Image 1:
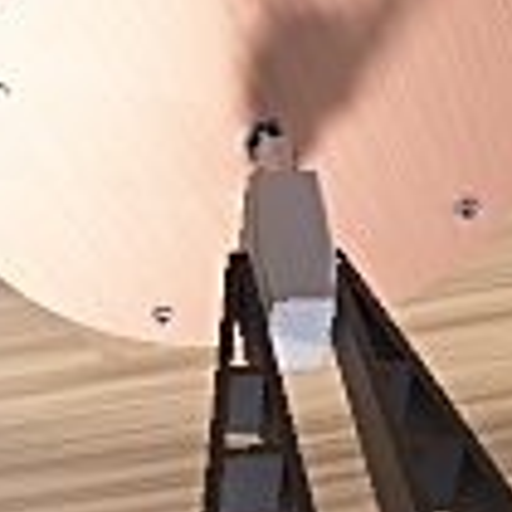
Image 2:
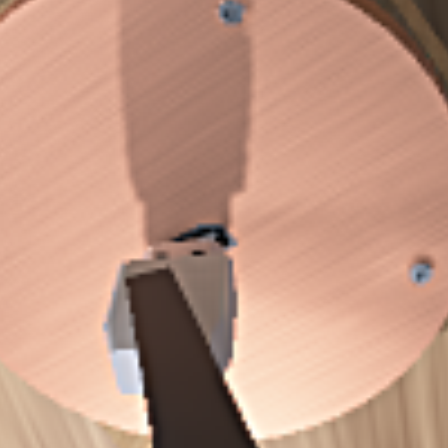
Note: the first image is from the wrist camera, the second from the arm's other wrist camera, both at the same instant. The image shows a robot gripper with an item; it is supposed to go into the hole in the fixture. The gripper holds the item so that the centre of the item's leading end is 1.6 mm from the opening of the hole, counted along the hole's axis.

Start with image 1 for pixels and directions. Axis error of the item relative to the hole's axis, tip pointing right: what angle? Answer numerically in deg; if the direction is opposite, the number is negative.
0

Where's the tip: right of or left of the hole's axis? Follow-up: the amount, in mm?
Left, 1 mm

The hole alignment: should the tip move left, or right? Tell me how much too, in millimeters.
Right, 1 mm

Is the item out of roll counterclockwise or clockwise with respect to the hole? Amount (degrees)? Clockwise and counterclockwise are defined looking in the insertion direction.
Clockwise, 27°

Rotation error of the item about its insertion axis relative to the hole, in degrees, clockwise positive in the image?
+27
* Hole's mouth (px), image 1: (274, 160)
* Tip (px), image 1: (268, 169)
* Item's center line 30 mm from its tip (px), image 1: (296, 327)
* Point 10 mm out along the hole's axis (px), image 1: (283, 208)
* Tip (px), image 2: (184, 251)
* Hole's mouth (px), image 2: (187, 252)
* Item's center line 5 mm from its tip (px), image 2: (181, 268)
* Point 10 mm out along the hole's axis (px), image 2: (182, 285)
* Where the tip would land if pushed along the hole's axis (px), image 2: (185, 246)
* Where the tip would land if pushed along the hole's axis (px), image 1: (267, 161)
